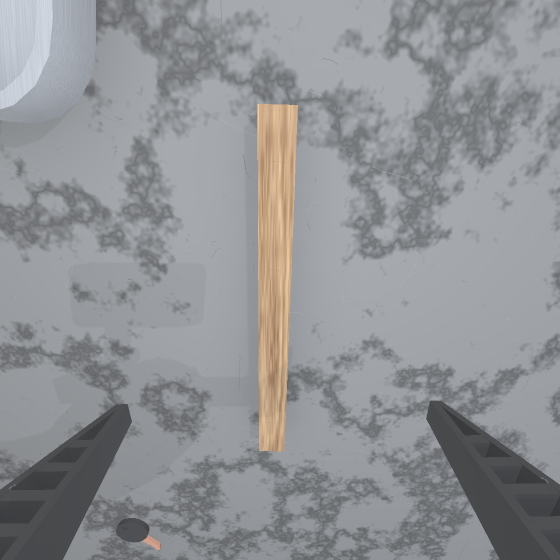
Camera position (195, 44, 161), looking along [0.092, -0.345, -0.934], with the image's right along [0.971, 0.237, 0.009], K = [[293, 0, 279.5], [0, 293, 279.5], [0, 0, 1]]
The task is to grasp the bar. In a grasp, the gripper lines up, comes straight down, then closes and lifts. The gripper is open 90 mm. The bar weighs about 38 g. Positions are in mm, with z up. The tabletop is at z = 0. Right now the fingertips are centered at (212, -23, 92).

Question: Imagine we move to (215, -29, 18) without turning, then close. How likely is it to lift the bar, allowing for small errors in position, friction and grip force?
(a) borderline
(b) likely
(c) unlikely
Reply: a

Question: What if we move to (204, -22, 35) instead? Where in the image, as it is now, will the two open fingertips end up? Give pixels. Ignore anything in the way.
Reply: (169, 316) and (356, 314)

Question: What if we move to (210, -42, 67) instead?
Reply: (151, 399) and (373, 397)
